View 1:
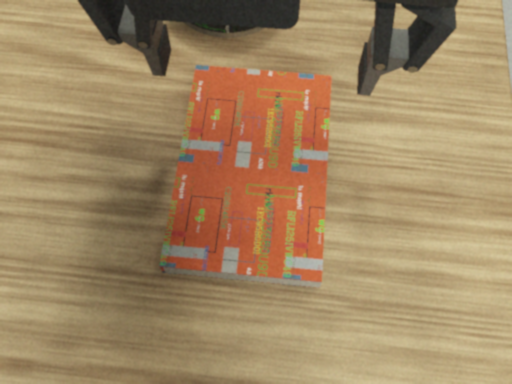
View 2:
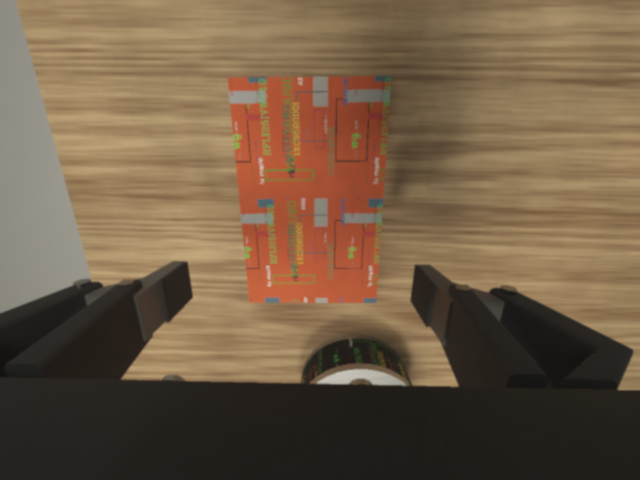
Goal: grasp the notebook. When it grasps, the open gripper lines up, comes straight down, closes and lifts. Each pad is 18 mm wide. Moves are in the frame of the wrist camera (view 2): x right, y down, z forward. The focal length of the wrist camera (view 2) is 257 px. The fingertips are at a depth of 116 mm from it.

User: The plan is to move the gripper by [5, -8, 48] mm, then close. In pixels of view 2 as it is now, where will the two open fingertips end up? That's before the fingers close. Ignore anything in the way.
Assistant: [235, 255] and [392, 257]

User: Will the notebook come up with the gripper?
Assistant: No
